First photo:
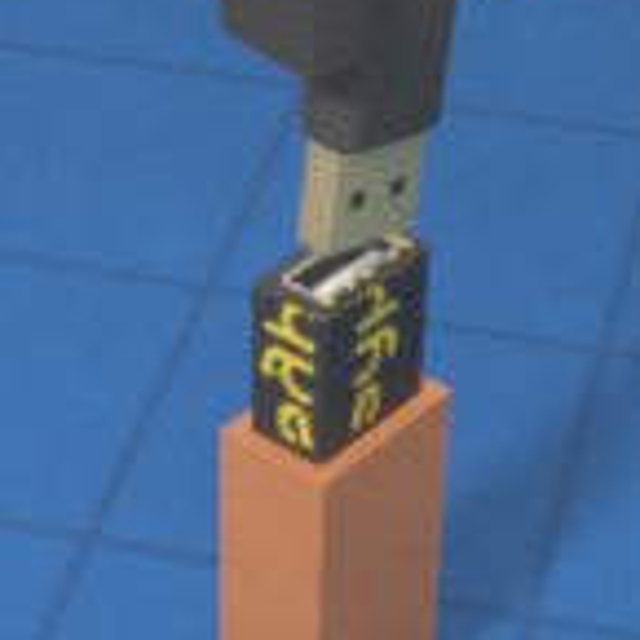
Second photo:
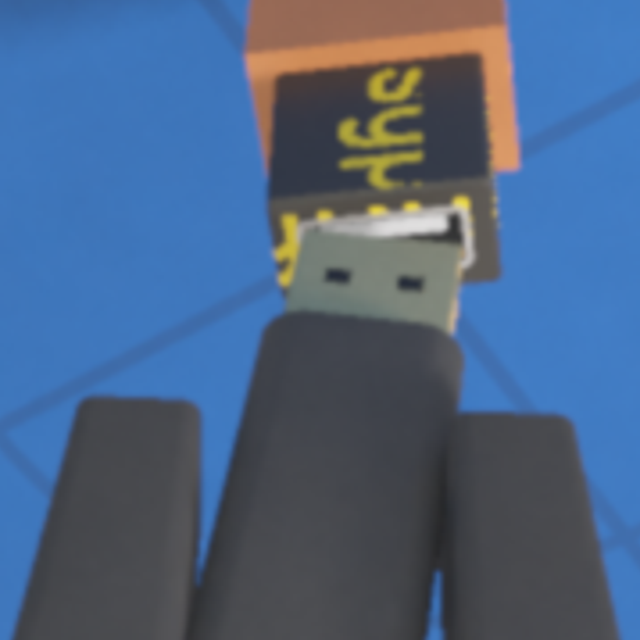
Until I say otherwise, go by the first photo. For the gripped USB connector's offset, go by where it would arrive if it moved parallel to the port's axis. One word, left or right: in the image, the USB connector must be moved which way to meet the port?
left
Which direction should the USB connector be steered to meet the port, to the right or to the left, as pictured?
It should be steered to the left.
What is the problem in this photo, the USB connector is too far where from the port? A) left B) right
B
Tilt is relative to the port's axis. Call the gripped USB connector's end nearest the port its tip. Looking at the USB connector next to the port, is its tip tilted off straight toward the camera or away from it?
Its tip is tilted off toward the camera.
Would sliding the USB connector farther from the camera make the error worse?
No
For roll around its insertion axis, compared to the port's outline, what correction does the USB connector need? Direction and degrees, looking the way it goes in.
Counterclockwise 9.9°
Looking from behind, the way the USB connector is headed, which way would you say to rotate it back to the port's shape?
Counterclockwise.
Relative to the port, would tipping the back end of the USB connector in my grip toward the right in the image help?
No
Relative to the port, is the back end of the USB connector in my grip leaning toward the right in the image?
Yes
